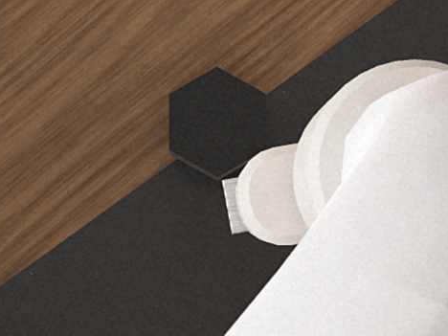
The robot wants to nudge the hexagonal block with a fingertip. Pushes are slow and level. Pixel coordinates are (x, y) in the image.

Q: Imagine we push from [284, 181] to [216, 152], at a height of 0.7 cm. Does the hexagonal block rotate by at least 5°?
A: Yes.

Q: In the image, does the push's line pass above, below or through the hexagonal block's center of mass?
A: Below it

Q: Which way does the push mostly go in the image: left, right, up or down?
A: left
